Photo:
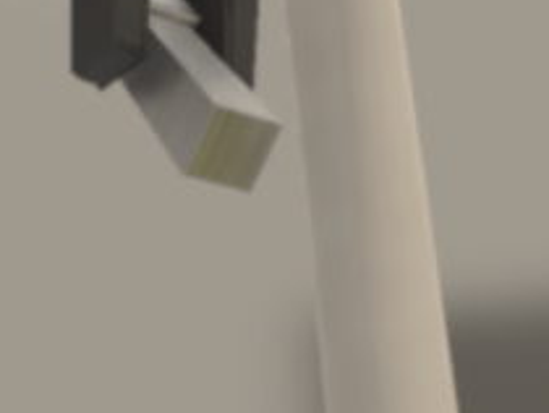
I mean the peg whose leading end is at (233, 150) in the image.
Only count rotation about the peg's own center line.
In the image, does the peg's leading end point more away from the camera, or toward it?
Toward
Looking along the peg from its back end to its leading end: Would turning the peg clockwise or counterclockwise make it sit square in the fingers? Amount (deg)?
4 degrees counterclockwise
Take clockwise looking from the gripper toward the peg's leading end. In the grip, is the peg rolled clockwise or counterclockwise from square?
Clockwise
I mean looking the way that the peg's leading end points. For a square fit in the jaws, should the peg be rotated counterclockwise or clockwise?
Counterclockwise
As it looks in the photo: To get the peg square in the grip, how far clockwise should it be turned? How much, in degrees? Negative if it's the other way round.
4
